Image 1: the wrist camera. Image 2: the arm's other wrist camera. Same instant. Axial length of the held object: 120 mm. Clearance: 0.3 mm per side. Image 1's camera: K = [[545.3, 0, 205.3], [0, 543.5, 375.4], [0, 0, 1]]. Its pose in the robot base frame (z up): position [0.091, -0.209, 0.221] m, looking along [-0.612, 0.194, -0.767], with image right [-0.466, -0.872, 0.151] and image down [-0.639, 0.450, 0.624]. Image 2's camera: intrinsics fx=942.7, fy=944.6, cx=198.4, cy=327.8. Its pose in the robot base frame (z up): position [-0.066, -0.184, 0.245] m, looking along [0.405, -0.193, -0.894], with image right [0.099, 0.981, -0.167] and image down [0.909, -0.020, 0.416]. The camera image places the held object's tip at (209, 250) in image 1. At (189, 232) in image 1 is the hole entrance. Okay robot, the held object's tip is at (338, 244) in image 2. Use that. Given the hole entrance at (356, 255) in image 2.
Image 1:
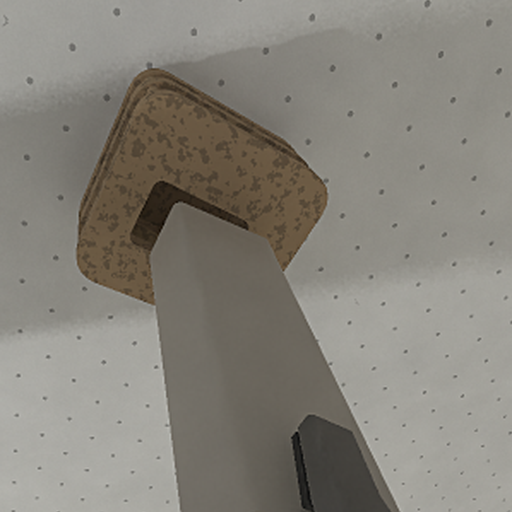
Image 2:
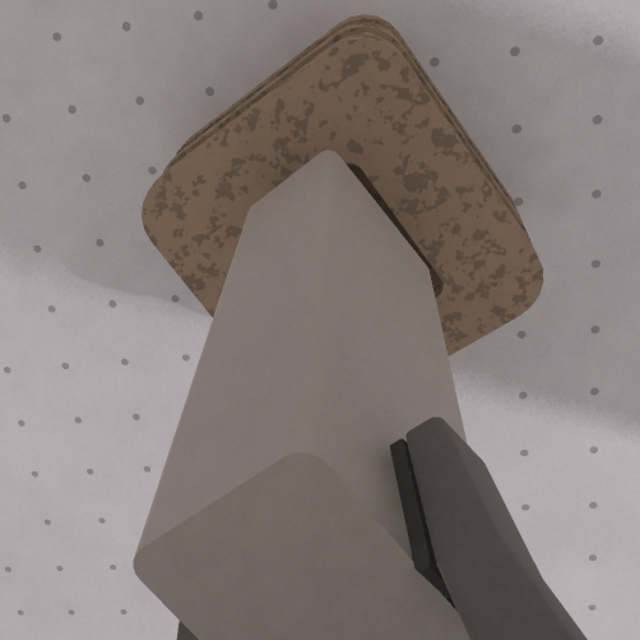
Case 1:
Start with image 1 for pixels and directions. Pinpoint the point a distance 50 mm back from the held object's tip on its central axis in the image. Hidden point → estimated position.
(235, 336)

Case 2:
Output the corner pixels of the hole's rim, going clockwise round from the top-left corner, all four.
(157, 177), (252, 224), (218, 279), (126, 240)

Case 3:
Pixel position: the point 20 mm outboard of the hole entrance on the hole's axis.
(197, 258)

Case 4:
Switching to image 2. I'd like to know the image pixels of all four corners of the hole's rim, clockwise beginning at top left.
(263, 220), (353, 158), (448, 289), (358, 344)

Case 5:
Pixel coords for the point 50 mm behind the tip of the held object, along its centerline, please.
(335, 341)

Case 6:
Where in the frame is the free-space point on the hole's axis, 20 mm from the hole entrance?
(354, 289)

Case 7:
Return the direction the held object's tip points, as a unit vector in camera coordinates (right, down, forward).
[0.14, -0.40, 0.90]

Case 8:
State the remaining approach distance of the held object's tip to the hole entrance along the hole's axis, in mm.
8.4 mm

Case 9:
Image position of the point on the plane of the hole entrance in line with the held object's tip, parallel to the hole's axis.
(339, 231)

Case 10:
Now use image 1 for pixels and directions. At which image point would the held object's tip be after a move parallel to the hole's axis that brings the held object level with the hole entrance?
(205, 240)

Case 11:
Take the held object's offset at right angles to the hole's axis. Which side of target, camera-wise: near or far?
Far.

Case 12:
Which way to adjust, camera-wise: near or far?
Near.

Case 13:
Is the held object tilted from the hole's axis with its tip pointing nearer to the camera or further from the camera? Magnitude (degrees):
nearer, 1.0 deg

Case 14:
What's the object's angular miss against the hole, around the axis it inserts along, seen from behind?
2.3 degrees counterclockwise

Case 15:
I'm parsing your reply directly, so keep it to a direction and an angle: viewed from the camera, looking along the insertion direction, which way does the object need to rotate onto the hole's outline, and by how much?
clockwise 2.3°

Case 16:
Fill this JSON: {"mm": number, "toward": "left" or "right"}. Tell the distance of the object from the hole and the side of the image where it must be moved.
{"mm": 4.5, "toward": "left"}

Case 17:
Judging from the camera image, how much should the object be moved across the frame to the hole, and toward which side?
4.5 mm toward the left

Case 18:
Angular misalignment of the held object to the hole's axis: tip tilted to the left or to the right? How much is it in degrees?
right, 1.2 deg
